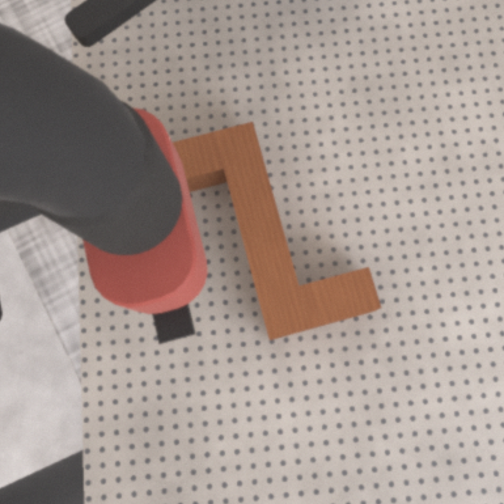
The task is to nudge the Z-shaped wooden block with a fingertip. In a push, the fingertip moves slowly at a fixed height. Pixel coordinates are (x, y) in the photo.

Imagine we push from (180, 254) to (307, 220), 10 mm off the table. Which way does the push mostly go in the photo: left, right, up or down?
right

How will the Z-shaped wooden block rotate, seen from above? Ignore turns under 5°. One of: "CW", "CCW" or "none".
none
